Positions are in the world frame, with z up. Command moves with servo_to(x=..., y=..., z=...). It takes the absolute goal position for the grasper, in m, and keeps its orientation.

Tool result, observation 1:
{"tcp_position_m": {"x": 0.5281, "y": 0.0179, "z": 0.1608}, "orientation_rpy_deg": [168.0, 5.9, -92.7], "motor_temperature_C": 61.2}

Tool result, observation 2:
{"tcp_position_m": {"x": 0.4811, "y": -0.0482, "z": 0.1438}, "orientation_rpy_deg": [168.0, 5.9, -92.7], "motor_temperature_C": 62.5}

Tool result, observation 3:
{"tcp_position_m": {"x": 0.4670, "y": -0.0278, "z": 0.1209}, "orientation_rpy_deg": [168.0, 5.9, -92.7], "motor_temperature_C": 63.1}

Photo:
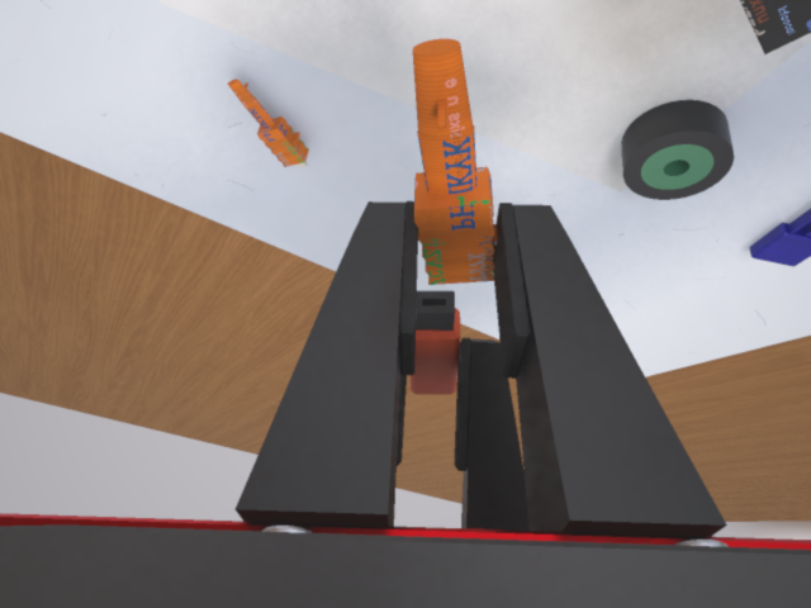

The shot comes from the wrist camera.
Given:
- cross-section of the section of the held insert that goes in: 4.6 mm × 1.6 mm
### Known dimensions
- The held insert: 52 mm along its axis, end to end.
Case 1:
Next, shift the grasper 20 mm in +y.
servo_to(x=0.4670, y=-0.0078, z=0.1209)
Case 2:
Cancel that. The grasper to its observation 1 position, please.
servo_to(x=0.5281, y=0.0179, z=0.1608)
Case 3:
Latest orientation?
[168.0, 5.9, -92.7]
